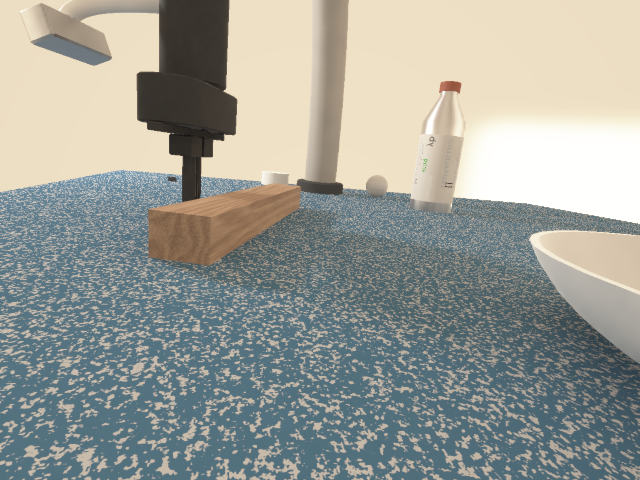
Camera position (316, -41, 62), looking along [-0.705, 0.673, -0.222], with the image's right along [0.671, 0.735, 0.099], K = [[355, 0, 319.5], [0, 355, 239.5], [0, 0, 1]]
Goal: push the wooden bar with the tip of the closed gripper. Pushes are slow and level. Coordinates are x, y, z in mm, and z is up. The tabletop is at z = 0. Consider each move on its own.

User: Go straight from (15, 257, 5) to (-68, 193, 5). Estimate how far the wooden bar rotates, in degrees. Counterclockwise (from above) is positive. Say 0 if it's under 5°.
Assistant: 23

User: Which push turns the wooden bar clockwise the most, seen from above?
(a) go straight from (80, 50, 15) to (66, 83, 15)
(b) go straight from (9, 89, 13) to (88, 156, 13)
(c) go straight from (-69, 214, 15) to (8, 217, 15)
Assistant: (c)

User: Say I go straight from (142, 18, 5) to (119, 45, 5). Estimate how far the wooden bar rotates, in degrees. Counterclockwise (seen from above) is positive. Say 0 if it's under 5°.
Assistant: 0

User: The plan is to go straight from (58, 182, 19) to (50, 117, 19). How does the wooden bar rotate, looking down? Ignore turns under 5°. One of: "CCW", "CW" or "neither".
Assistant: neither

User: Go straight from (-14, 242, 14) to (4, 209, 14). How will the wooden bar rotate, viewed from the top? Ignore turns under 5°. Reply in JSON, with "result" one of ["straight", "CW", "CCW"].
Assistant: {"result": "straight"}
